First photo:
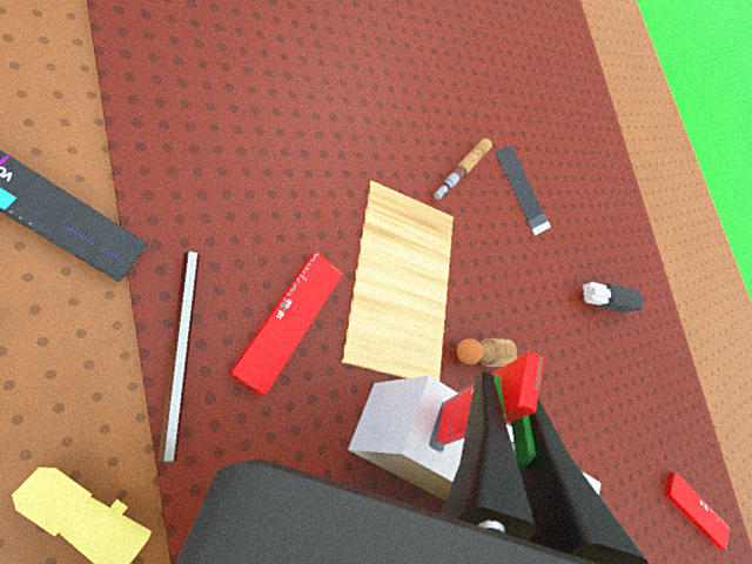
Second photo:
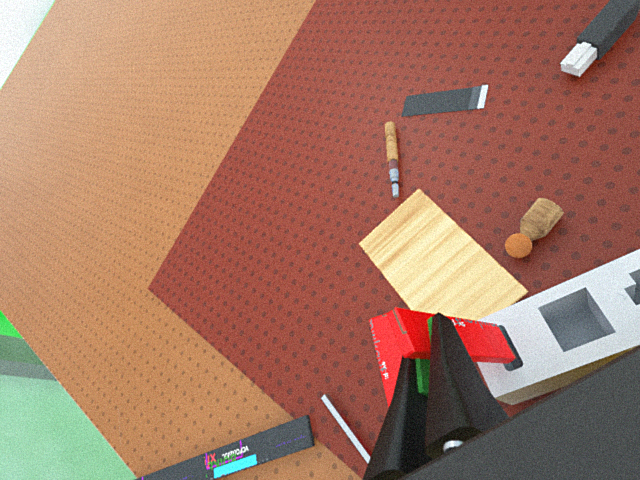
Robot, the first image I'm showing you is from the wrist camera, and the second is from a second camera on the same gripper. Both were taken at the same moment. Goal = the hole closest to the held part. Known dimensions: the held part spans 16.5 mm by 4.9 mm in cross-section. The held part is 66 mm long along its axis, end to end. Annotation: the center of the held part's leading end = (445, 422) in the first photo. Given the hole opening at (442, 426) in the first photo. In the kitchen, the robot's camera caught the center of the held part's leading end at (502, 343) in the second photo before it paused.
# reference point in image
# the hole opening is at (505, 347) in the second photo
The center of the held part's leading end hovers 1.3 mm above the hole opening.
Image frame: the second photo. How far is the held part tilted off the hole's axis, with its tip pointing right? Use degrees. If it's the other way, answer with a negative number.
+18.8

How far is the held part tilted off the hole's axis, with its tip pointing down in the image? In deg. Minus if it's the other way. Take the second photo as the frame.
-4.4

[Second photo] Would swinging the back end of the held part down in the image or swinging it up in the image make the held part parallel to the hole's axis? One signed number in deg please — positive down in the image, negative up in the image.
-4.4

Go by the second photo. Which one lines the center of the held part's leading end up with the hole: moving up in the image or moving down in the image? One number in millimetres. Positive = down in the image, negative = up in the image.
+1.6

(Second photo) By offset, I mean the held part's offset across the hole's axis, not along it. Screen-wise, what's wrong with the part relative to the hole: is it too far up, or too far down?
It's too far up on the screen.

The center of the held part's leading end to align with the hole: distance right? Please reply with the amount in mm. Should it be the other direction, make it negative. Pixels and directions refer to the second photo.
+0.6

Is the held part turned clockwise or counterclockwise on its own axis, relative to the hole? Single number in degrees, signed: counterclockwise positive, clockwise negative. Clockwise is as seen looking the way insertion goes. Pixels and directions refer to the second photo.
+3.2

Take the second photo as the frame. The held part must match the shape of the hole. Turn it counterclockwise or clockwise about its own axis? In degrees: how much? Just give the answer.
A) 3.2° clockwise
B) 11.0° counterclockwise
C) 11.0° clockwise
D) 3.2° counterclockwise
A

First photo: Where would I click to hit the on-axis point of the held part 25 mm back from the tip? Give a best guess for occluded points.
(471, 410)

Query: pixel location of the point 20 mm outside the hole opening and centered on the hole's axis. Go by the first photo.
(477, 426)

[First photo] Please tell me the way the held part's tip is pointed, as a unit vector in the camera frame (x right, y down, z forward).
[-0.23, 0.42, 0.88]

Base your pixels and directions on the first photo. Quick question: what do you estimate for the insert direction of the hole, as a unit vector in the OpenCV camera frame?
[-0.51, 0.24, 0.82]

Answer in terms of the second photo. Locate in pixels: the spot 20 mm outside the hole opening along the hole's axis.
(495, 338)

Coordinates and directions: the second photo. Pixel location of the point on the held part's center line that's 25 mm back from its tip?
(469, 339)

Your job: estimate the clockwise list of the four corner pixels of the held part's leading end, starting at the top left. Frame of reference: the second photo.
(489, 329), (496, 325), (515, 358), (508, 362)

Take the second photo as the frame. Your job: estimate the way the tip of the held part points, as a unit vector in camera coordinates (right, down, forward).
[0.77, 0.20, 0.60]

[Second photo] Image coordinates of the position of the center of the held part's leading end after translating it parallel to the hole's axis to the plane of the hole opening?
(502, 343)

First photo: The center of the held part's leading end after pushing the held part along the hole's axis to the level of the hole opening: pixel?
(443, 422)

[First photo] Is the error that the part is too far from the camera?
Yes

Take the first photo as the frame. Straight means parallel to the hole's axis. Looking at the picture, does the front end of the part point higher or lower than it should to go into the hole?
lower

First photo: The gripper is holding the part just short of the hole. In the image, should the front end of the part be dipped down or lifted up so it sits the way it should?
up
